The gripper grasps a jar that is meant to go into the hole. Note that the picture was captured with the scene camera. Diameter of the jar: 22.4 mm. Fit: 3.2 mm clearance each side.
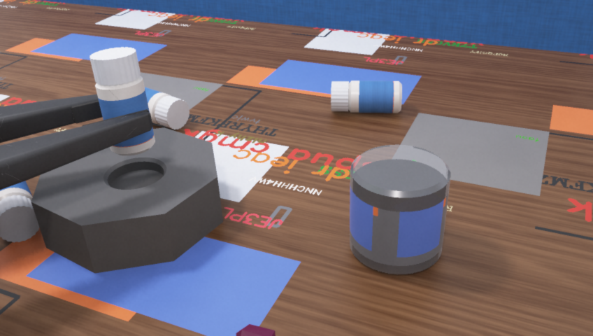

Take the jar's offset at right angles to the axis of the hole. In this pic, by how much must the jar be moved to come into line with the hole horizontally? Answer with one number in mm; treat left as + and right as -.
+1.7 mm
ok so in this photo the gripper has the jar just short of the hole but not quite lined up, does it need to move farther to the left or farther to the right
farther to the left
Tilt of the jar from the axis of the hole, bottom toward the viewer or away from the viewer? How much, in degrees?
5° toward
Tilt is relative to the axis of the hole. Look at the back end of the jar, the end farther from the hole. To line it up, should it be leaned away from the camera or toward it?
Toward it
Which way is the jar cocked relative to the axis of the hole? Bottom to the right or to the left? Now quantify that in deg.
1° right
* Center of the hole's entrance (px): (135, 172)
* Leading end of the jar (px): (133, 148)
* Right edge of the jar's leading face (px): (151, 144)
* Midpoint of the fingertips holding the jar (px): (142, 108)
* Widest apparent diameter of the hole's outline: 57 px
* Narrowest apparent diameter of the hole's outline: 27 px
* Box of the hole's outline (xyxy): [106, 158, 163, 187]
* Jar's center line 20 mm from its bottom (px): (125, 111)
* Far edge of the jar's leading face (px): (132, 141)
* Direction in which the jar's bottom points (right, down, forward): [0.07, 0.89, 0.45]
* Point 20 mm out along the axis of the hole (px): (128, 138)
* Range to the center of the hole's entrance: 31.4 cm
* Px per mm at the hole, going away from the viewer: 1.0
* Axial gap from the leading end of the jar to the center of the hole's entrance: 14.2 mm
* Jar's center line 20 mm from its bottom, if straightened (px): (126, 112)
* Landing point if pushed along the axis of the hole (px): (138, 171)
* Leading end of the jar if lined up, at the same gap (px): (130, 148)
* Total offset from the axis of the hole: 1.7 mm
